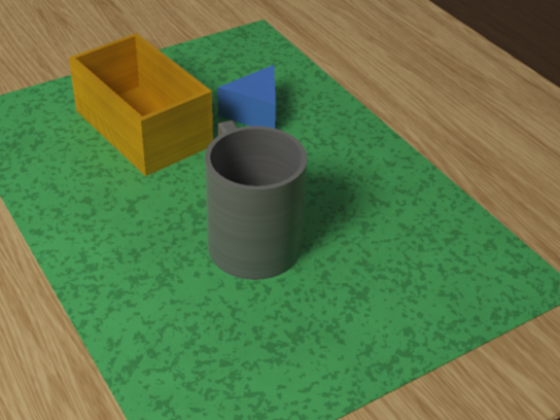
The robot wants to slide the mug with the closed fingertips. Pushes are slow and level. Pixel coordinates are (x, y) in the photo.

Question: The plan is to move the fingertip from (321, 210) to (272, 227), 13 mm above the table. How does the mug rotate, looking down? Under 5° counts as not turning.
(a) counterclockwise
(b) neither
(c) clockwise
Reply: c
